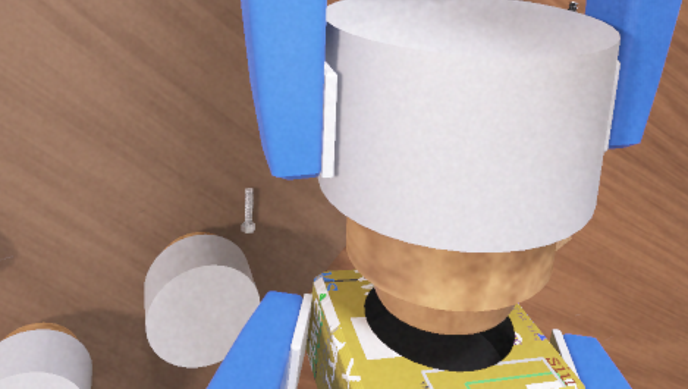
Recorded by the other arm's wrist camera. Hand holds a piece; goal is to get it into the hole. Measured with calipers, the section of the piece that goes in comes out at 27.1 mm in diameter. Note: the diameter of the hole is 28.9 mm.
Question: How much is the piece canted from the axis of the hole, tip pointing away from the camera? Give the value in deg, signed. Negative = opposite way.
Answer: 3
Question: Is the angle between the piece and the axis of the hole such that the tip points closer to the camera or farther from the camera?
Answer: farther
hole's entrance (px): (439, 316)
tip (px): (444, 287)
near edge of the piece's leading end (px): (436, 333)
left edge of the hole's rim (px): (366, 297)
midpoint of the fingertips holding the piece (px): (460, 150)
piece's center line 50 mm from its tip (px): (467, 28)
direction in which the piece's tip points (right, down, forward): [-0.05, 0.97, 0.24]
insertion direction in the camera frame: [-0.15, 0.97, 0.21]
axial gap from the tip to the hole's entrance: 6 mm
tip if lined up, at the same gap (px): (444, 287)
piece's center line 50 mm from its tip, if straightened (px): (493, 29)
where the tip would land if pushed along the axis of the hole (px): (439, 316)
